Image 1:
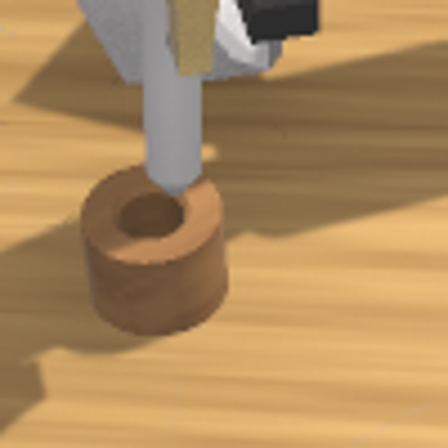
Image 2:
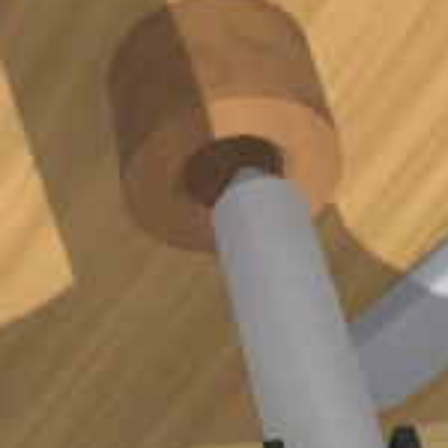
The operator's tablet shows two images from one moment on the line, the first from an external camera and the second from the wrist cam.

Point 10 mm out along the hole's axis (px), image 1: (145, 163)
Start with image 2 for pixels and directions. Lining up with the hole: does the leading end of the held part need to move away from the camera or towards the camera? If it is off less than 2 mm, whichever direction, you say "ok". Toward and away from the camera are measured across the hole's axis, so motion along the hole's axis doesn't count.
Away
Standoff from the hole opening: 3.4 mm
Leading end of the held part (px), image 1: (175, 191)
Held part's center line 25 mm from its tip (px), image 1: (171, 66)
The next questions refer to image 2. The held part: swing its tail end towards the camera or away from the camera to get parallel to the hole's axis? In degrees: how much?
Away, 3°
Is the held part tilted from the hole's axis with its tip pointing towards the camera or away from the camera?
Away
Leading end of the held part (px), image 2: (247, 175)
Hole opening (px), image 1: (150, 212)
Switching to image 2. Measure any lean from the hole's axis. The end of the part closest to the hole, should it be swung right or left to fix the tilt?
It should be swung right.
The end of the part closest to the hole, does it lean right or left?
It leans left.
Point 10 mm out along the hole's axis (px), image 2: (251, 256)
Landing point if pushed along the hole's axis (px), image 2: (241, 149)
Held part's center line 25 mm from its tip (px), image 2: (307, 381)
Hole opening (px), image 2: (233, 179)
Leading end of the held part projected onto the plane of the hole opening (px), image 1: (176, 207)
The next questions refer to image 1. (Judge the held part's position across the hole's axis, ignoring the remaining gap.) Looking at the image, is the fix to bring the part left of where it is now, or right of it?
The fix is to bring it left.
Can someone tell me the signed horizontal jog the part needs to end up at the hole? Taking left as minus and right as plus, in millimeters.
-3.9 mm
